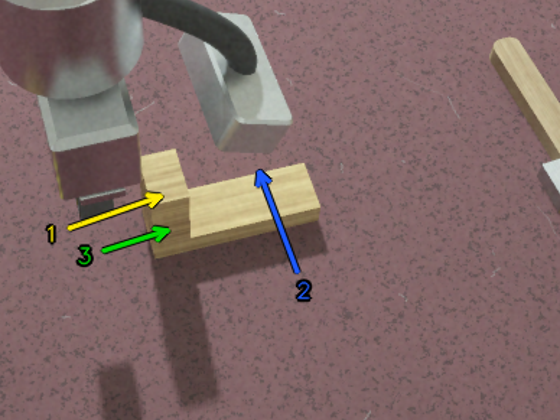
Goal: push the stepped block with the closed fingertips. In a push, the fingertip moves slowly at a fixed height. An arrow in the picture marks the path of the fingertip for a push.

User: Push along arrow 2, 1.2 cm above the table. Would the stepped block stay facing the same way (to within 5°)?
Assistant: No.
